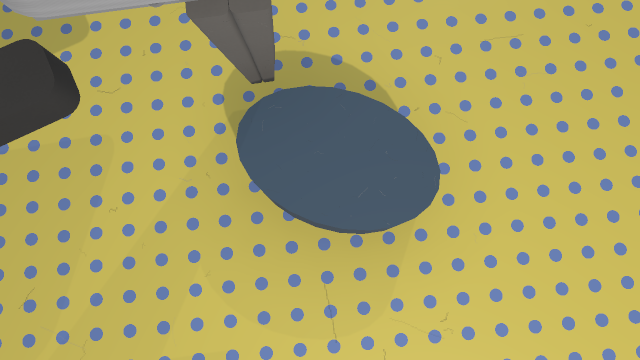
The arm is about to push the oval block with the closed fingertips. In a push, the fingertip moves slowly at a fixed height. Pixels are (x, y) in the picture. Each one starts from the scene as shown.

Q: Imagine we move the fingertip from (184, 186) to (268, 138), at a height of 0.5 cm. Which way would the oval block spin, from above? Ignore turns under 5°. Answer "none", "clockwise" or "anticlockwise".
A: clockwise

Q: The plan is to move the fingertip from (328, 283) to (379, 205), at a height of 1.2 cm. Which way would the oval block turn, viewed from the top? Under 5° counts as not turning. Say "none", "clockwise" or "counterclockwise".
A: counterclockwise

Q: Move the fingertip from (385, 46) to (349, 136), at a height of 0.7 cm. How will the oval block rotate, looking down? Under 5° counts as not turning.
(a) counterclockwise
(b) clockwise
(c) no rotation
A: c

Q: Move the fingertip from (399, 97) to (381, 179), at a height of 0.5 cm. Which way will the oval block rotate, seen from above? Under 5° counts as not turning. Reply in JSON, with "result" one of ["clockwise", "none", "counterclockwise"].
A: {"result": "clockwise"}

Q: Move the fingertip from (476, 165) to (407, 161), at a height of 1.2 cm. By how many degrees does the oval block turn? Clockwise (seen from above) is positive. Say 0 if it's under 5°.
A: 0

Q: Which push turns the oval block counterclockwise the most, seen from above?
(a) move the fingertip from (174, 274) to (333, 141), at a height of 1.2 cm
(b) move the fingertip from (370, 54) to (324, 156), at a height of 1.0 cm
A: (b)
